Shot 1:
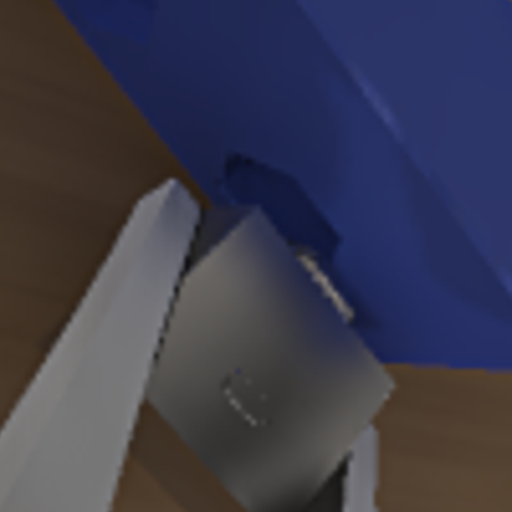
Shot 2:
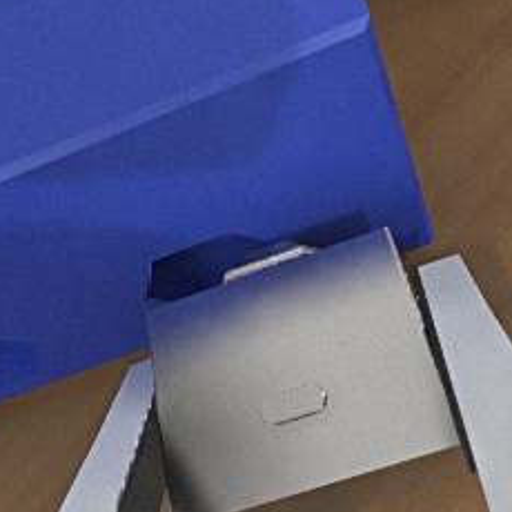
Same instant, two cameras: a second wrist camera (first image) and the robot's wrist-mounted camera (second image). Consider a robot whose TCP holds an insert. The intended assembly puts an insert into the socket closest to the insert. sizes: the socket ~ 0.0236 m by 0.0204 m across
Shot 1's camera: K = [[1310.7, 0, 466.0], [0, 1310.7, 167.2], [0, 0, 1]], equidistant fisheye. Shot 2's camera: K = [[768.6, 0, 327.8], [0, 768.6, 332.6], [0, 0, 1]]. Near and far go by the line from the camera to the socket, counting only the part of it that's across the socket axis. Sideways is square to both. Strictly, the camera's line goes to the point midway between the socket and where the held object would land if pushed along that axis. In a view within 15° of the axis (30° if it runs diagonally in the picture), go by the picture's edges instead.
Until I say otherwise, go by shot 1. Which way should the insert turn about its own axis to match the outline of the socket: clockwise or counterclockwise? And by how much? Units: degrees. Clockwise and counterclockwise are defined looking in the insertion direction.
0°
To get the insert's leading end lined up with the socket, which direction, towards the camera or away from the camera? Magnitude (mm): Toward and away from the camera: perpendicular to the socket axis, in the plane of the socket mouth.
Towards, 3.6 mm
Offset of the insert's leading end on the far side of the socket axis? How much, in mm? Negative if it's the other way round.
3.6
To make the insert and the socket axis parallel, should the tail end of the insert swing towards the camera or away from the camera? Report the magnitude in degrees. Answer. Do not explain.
0°
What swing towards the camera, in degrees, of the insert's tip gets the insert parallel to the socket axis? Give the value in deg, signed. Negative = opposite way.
0
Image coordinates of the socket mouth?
(277, 212)
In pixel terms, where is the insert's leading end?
(311, 268)
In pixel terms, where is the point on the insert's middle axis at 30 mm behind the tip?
(184, 411)
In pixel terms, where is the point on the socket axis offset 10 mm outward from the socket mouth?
(236, 258)
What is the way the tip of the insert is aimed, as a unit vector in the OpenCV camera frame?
[0.55, -0.64, 0.54]
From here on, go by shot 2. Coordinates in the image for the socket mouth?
(217, 275)
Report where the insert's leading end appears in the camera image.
(278, 261)
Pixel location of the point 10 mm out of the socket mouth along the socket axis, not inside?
(231, 333)
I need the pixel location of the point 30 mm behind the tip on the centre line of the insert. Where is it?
(326, 450)
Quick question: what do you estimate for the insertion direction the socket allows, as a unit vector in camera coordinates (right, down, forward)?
[-0.26, -0.89, 0.36]
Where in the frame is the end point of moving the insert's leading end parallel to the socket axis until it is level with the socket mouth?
(275, 251)
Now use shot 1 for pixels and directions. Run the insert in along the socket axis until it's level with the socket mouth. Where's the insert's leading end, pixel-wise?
(317, 260)
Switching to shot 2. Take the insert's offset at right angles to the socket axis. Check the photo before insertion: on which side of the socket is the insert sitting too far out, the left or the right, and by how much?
The right, 9.6 mm
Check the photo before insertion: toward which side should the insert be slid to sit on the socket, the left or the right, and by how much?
The left, 9.6 mm
